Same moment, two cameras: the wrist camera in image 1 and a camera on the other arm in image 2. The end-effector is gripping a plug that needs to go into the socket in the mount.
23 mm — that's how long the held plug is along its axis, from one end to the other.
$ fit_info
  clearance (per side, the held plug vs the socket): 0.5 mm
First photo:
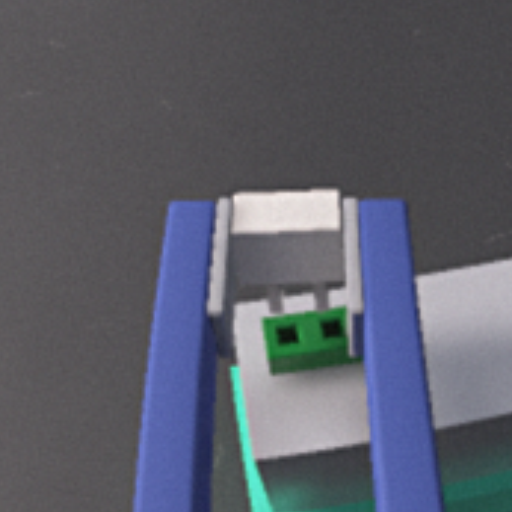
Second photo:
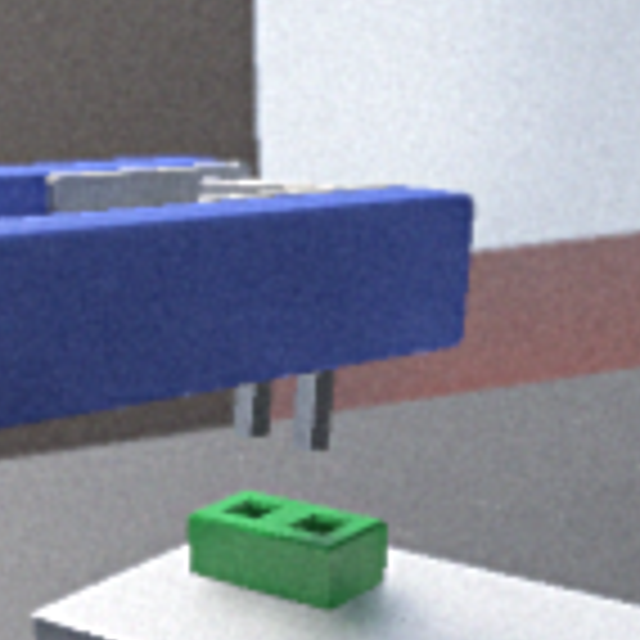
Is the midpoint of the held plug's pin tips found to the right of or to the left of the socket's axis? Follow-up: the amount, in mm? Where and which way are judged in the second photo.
0 mm

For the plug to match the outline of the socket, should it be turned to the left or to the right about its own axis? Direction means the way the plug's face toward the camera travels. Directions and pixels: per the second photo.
Right

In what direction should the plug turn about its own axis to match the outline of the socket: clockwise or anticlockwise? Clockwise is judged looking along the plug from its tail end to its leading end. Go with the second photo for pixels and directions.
Anticlockwise

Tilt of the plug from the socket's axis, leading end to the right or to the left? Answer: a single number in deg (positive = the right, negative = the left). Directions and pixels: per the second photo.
-6

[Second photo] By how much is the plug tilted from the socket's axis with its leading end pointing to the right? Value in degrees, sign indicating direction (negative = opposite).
-6

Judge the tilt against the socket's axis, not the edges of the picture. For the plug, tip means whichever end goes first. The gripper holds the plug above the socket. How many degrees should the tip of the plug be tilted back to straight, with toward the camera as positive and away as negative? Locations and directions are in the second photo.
-8°
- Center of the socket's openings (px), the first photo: [310, 331]
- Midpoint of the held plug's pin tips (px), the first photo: [300, 307]
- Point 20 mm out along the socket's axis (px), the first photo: [302, 268]
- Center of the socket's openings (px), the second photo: [285, 516]
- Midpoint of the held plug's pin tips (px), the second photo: [280, 442]
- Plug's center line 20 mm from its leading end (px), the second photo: [298, 216]
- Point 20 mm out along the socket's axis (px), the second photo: [279, 300]
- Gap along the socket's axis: 7 mm
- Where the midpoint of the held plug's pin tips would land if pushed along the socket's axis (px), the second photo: [281, 510]
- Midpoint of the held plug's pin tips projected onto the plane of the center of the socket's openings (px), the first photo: [302, 326]

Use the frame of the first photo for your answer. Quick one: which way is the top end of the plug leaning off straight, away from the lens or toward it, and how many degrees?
Away from the lens, 10°

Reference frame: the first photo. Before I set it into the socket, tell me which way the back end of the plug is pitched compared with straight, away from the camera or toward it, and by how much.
Away from the camera by 10°

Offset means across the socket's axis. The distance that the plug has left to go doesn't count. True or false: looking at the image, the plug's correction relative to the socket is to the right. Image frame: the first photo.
True

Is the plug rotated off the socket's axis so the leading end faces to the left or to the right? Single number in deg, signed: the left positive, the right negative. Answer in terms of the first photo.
-1

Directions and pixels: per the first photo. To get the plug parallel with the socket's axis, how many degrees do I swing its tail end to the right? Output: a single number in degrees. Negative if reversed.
1
